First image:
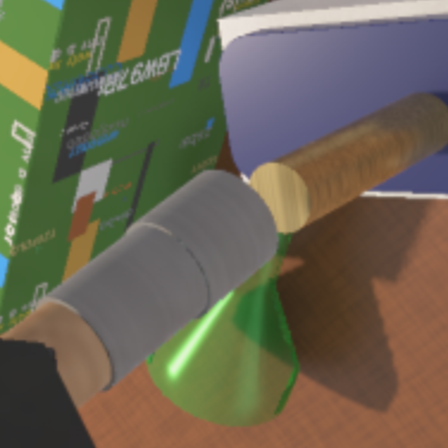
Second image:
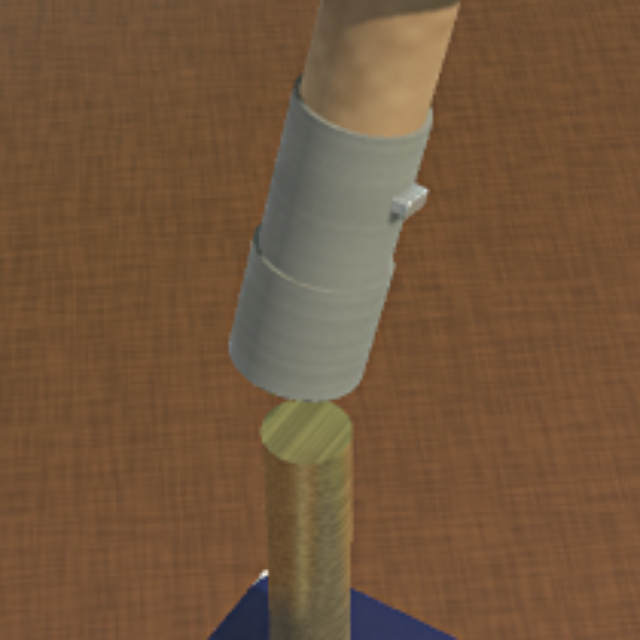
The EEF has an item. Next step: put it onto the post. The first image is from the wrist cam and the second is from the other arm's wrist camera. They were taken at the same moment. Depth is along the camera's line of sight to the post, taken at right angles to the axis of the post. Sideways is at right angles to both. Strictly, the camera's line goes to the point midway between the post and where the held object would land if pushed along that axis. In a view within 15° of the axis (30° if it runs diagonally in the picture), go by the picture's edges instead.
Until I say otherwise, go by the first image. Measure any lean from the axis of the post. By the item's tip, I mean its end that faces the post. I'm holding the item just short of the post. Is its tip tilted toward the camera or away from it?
Toward the camera.
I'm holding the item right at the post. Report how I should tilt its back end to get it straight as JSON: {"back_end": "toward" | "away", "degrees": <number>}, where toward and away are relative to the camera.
{"back_end": "toward", "degrees": 12}
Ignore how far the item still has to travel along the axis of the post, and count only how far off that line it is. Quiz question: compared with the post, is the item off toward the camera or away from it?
Toward it
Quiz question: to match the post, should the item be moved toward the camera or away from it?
Away from it
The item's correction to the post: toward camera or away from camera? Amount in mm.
Away from camera, 1 mm.
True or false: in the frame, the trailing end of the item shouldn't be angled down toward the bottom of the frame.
True
